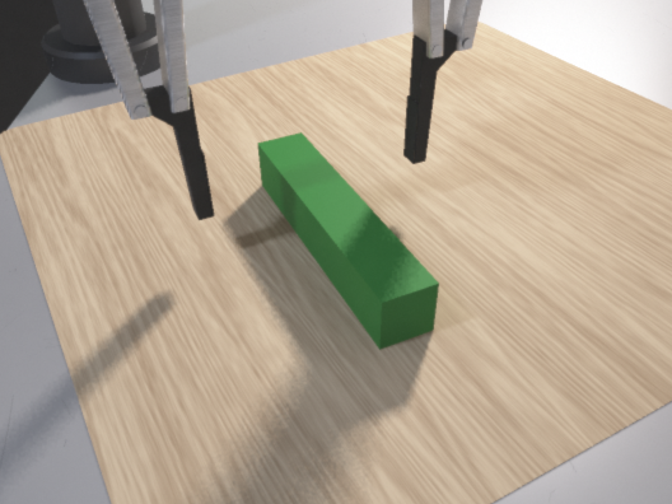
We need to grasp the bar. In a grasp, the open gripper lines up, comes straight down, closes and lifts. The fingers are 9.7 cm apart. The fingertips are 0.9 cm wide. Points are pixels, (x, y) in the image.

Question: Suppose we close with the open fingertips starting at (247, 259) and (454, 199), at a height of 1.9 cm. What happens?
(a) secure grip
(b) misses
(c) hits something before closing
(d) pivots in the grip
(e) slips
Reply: a
